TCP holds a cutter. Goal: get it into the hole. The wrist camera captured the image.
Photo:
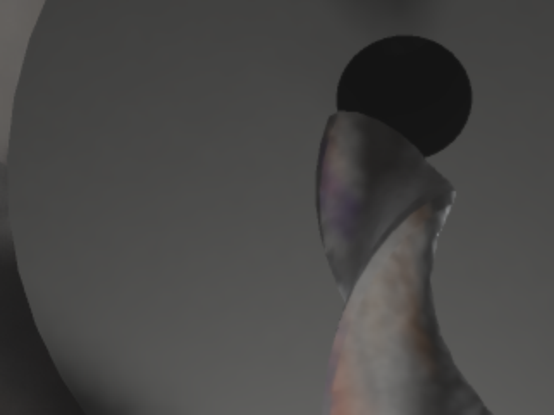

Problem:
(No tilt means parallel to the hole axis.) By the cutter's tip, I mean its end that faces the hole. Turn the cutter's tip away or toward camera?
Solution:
away
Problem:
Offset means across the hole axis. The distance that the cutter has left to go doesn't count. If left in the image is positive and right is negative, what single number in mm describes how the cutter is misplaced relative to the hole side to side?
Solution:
+3 mm
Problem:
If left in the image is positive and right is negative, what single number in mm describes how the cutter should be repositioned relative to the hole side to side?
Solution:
-3 mm
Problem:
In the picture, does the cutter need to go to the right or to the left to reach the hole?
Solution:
It needs to go to the right.
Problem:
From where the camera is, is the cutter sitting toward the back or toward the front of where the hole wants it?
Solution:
back
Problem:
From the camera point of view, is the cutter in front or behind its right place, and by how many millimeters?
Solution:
Behind, 2 mm
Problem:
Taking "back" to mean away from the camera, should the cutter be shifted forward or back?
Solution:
forward
